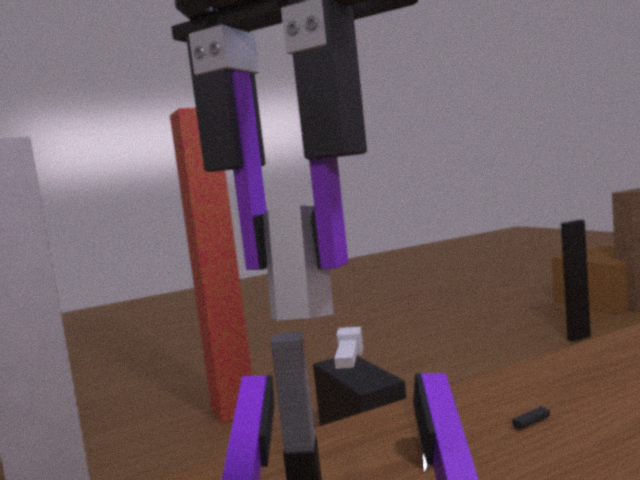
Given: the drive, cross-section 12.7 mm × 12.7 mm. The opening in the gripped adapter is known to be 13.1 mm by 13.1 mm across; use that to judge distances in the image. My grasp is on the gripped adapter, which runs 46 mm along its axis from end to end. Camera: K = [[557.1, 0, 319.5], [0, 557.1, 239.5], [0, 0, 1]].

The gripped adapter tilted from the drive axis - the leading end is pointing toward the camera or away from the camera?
toward

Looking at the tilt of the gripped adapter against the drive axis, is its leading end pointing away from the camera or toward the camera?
toward

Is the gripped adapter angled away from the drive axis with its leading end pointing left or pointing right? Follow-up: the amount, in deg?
2° left

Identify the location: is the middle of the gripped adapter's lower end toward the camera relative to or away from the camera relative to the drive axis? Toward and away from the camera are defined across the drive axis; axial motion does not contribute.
toward

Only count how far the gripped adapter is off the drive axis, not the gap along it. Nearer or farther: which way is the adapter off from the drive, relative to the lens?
Nearer

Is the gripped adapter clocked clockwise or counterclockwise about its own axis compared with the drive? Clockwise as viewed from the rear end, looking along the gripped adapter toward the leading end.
clockwise
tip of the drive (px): (286,336)
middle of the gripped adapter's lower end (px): (302,317)
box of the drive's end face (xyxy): [270, 331, 302, 342]
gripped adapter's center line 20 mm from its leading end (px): (298,269)
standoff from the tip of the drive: 9.2 mm
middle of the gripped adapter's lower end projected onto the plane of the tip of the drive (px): (304,338)
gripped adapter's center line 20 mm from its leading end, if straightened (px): (296,270)
